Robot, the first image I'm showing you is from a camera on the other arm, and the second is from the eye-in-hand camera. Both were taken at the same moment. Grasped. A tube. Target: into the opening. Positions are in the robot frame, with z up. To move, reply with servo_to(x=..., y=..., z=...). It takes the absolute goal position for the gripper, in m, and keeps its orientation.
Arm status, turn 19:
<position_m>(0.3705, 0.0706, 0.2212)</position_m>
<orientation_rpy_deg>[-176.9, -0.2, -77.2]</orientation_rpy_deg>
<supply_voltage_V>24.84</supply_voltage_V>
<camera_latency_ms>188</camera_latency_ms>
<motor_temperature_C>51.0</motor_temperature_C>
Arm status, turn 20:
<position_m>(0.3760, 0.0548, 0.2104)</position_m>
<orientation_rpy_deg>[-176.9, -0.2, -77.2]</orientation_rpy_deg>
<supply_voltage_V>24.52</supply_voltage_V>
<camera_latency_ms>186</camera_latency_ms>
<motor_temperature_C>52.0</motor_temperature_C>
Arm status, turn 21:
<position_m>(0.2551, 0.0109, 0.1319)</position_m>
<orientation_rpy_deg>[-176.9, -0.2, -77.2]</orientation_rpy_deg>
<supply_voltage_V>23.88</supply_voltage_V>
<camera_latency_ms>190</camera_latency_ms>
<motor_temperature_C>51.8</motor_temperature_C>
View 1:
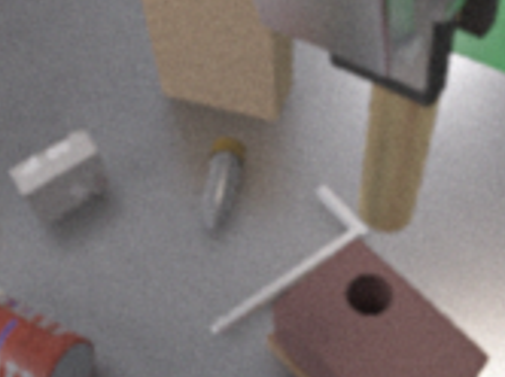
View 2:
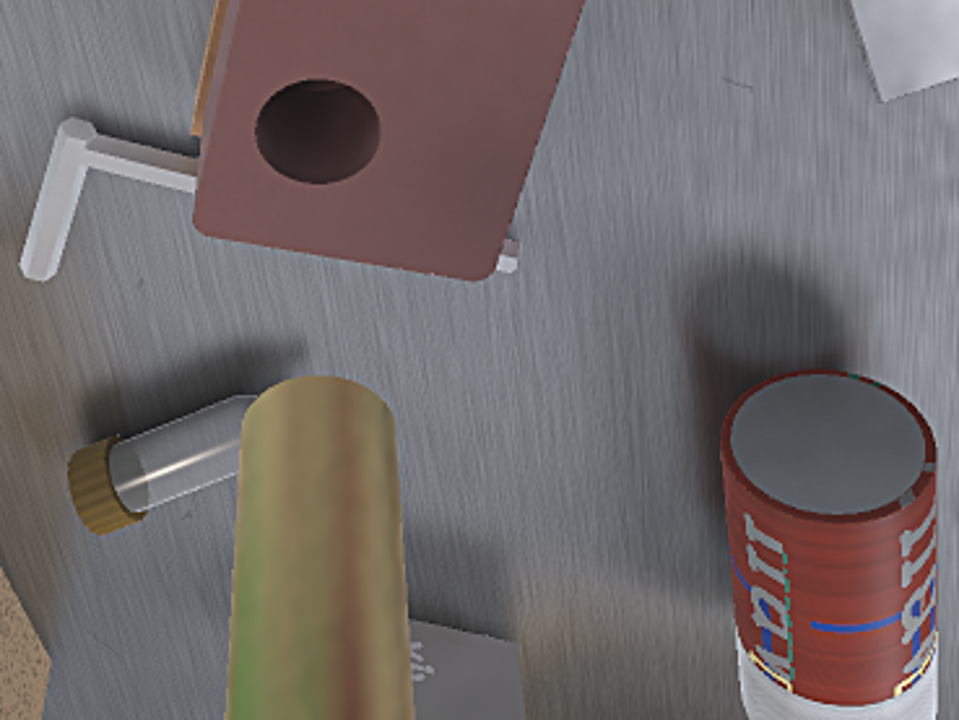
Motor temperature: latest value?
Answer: 51.8 C
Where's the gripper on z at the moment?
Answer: 0.1319 m
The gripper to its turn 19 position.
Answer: servo_to(x=0.3705, y=0.0706, z=0.2212)
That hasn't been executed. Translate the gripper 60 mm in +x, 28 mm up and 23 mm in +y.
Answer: servo_to(x=0.3151, y=0.0339, z=0.1599)
